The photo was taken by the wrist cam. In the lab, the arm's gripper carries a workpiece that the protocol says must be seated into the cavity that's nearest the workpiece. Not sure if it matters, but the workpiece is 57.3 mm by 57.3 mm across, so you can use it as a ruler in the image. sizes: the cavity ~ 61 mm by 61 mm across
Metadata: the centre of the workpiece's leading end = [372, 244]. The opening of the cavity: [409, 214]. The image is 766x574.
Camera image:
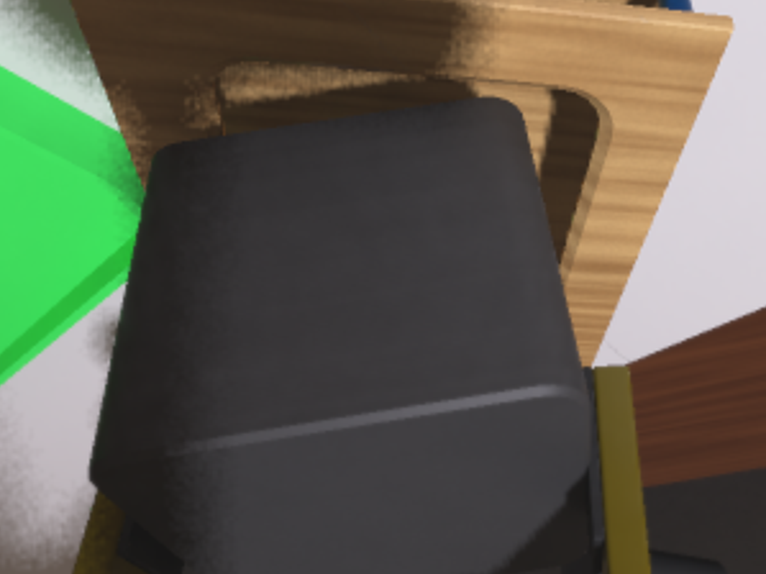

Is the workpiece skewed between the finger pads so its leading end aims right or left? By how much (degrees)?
Left, 8°
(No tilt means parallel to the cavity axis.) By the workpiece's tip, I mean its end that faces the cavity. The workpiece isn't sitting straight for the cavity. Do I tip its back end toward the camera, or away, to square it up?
Away
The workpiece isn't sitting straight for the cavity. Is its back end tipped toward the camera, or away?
Toward
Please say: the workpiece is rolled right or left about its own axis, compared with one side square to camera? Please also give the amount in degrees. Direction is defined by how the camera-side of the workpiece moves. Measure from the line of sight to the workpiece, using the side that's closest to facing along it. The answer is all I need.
Left, 11°
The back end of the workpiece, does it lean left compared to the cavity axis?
No
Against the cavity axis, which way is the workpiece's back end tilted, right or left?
Right
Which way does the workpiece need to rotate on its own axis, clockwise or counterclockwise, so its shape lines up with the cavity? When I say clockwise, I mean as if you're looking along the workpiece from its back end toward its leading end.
Clockwise
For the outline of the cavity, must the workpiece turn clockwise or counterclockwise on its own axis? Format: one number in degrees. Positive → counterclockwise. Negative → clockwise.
-11
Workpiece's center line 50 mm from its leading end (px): [384, 509]
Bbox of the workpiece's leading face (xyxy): [145, 92, 534, 355]
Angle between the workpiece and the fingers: 8°
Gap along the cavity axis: 0.69 cm
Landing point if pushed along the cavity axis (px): [375, 214]
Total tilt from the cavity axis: 9°
